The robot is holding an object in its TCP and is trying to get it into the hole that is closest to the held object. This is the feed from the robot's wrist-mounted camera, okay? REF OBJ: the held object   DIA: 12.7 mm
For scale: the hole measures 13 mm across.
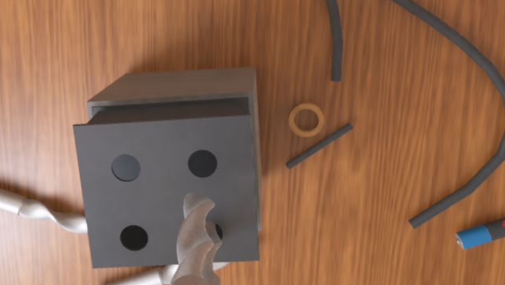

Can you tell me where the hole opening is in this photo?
[202, 163]
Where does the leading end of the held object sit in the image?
[199, 200]
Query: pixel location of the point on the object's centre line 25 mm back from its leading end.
[196, 229]
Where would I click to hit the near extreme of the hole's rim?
[204, 149]
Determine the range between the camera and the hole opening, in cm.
21.4 cm
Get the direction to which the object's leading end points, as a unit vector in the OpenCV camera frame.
[0.01, -0.15, 0.99]
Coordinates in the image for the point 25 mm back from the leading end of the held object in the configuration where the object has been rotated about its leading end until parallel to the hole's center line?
[195, 232]
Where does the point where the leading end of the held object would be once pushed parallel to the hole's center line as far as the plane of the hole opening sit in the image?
[201, 185]
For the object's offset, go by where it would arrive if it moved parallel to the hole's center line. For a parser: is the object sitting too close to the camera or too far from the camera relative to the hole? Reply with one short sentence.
It is too far from the camera.
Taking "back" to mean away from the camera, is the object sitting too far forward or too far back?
too far back
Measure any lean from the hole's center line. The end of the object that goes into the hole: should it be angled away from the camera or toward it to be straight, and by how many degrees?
Toward the camera, 3.4°
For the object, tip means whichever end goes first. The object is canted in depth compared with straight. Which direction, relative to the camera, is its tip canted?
Away from the camera
